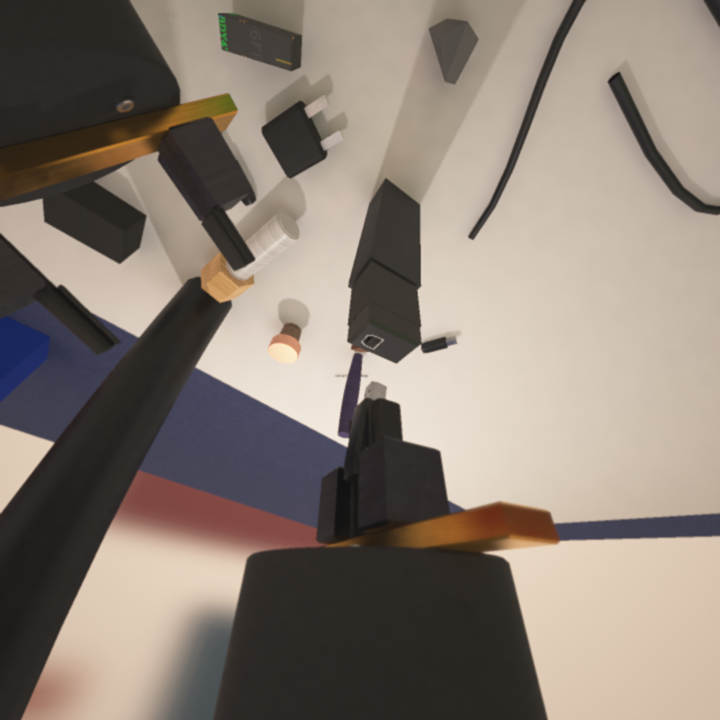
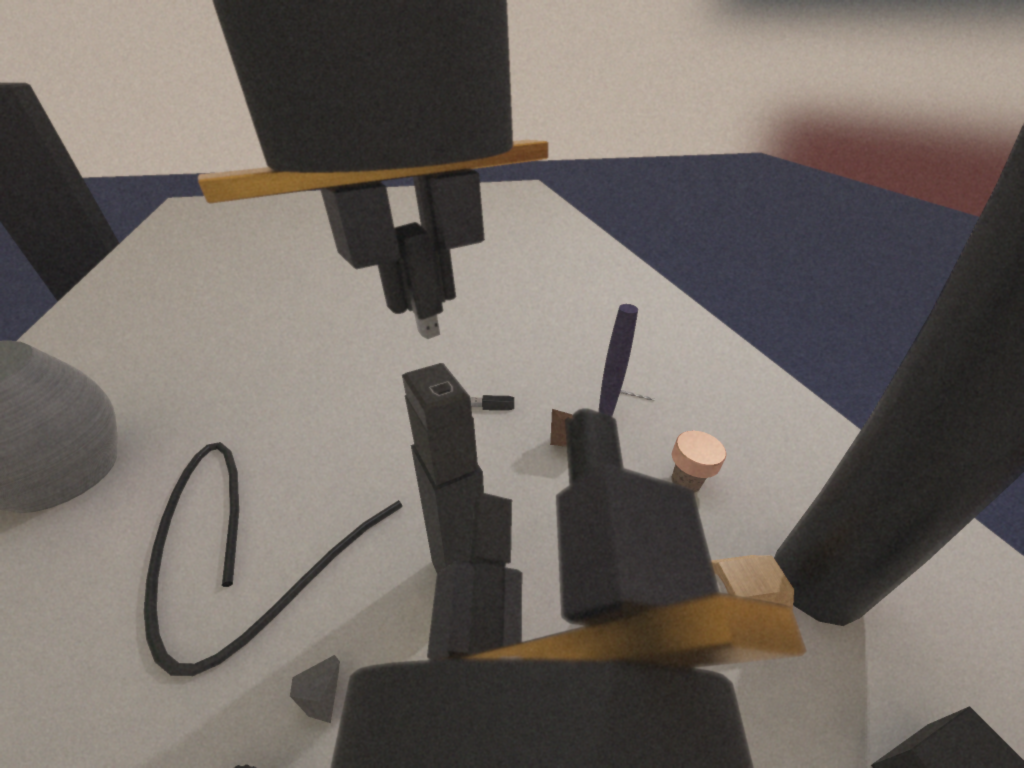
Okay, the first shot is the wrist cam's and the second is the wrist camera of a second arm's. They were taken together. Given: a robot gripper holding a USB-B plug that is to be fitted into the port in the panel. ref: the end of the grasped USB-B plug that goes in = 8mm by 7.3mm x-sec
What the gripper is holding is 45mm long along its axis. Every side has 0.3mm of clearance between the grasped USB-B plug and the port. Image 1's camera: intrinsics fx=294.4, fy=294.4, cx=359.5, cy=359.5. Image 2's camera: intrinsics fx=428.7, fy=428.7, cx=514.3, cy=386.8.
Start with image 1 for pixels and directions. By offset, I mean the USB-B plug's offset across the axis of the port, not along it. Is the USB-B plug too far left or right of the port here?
right

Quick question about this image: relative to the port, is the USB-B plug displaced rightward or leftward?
It's displaced rightward.

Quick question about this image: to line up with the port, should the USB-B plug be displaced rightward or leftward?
It should be displaced leftward.

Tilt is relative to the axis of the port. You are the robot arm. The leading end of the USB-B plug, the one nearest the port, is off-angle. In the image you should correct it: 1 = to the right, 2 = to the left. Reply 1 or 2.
2

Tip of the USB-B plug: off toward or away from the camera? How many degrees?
Away, 9.3°
